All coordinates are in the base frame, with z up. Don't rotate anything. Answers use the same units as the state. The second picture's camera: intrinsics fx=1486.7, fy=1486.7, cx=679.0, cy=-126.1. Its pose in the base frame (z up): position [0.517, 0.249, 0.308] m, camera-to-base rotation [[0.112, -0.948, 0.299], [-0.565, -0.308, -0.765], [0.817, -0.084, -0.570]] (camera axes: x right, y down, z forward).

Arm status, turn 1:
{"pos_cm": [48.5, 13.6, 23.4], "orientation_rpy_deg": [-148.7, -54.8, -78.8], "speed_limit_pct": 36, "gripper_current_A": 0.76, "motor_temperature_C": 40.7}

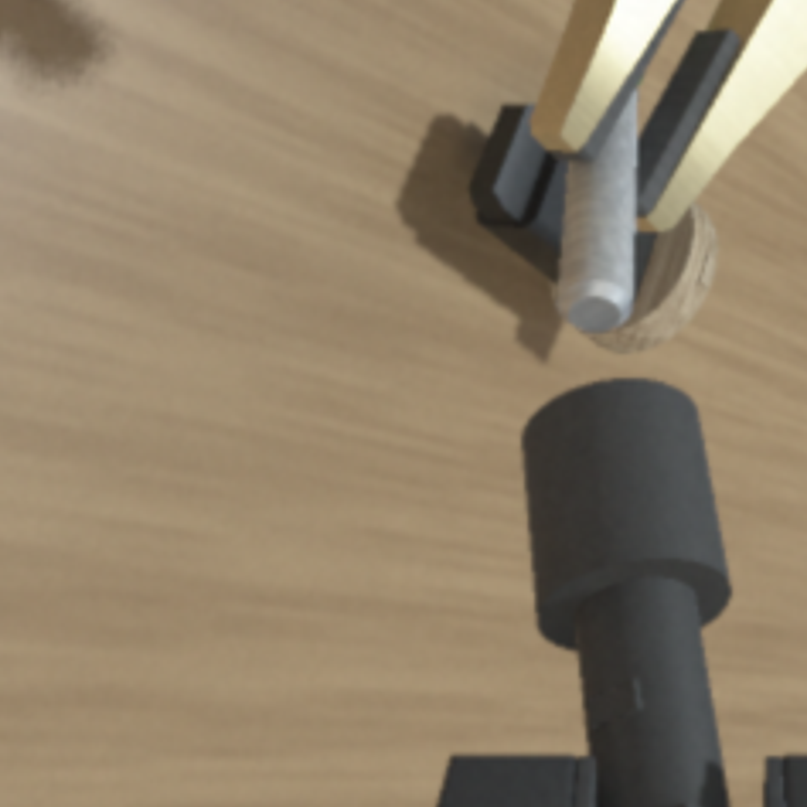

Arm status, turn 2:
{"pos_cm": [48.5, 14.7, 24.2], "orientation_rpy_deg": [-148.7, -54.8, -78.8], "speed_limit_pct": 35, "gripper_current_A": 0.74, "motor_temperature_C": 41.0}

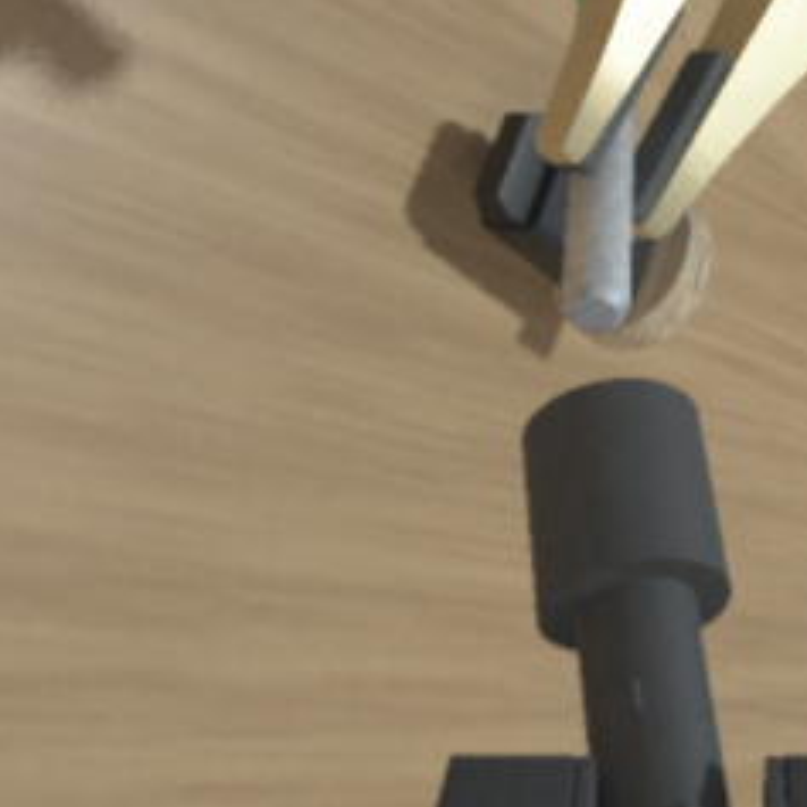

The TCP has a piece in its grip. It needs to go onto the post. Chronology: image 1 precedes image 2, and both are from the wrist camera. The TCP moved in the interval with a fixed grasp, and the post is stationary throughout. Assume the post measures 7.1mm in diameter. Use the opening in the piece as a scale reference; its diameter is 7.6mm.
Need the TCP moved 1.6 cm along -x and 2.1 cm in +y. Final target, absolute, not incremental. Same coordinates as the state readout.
[46.9, 16.8, 24.2]
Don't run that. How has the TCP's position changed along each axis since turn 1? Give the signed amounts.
[0.0, 1.1, 0.8]
